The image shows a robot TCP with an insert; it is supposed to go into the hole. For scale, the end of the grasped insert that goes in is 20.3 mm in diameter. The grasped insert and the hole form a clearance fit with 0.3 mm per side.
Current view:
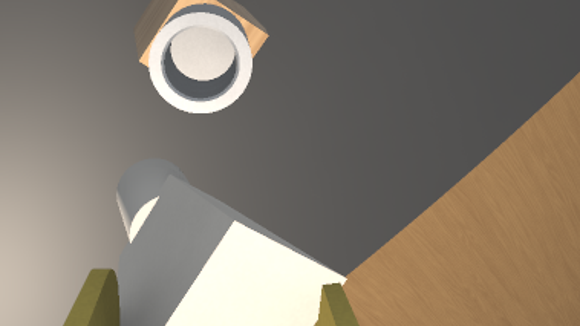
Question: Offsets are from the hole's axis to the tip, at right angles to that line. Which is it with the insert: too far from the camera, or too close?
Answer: Too far from the camera, 35.7 mm.
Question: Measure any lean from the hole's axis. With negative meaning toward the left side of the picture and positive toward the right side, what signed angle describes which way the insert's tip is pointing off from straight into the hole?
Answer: -15°
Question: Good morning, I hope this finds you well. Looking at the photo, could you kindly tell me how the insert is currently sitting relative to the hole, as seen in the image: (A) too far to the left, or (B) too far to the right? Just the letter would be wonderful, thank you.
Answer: A
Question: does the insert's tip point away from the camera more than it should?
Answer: yes
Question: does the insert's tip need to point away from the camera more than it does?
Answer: no
